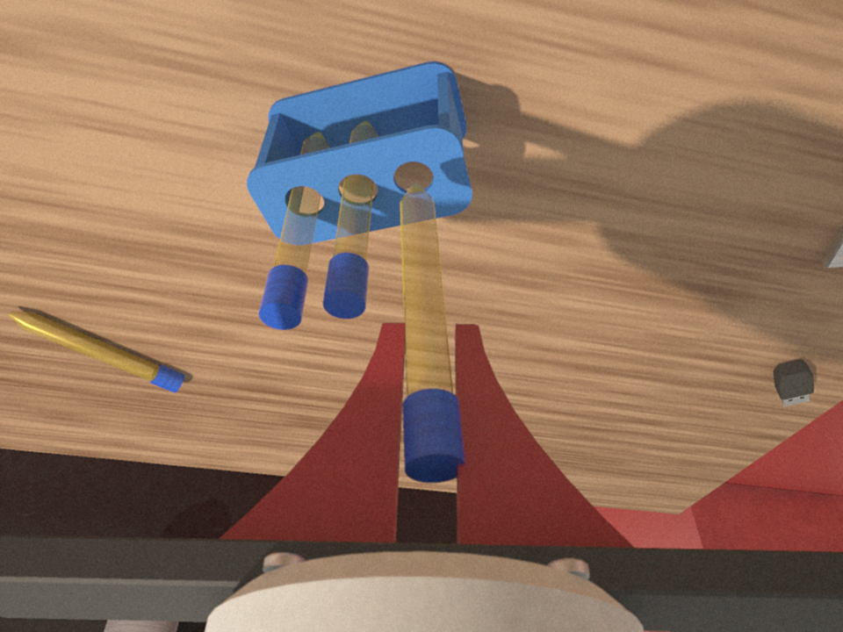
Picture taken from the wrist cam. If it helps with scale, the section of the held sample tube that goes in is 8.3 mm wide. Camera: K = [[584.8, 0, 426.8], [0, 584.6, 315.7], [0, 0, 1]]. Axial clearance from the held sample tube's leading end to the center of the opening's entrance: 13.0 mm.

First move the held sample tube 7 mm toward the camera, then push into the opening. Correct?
No. That move goes the wrong way. Swing the held sample tube's back end 3° left, pivoting on its tip. Move the held sample tube 7 mm away from the camera. Then slide it straight in.

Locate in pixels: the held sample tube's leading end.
[415, 186]

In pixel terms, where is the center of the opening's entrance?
[413, 178]

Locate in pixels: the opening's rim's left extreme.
[393, 178]

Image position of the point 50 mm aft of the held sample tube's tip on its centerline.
[426, 342]

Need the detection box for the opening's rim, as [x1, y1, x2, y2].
[393, 161, 433, 194]

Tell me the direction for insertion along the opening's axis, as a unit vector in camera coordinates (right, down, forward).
[0.00, -0.76, 0.65]

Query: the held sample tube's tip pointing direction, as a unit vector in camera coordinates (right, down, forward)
[-0.05, -0.74, 0.67]

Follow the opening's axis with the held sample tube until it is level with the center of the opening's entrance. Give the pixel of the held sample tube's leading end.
[416, 156]

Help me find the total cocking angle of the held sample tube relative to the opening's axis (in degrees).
3°
